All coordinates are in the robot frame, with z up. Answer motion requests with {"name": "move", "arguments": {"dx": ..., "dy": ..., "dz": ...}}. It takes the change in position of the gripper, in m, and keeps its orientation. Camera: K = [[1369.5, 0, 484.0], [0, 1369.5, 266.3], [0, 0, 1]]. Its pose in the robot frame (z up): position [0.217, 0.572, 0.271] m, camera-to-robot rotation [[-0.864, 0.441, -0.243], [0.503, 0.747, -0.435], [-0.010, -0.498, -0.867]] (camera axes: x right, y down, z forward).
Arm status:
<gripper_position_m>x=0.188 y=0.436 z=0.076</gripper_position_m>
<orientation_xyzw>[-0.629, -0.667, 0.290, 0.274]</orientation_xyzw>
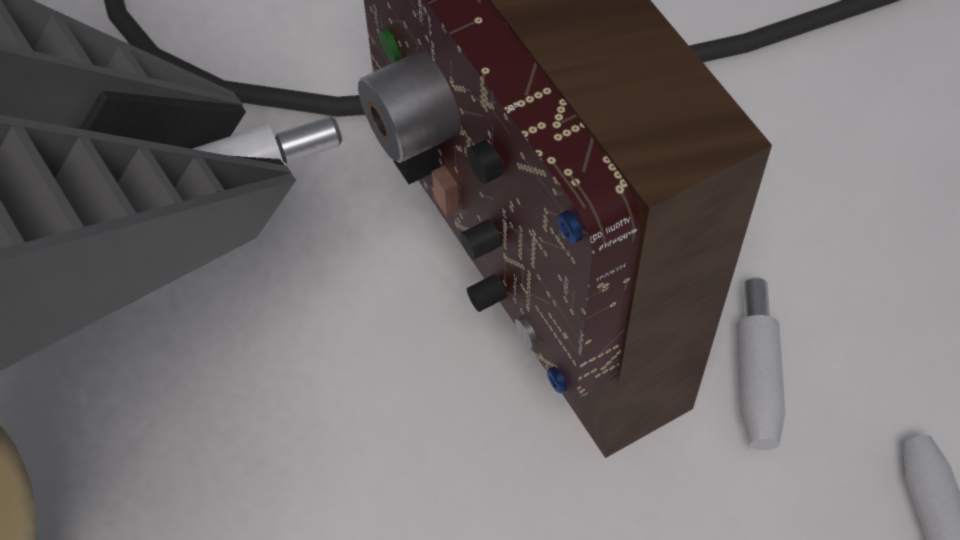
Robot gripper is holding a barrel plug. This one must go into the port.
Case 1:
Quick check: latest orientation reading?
[-0.629, -0.667, 0.290, 0.274]
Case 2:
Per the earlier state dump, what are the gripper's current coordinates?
x=0.188 y=0.436 z=0.076
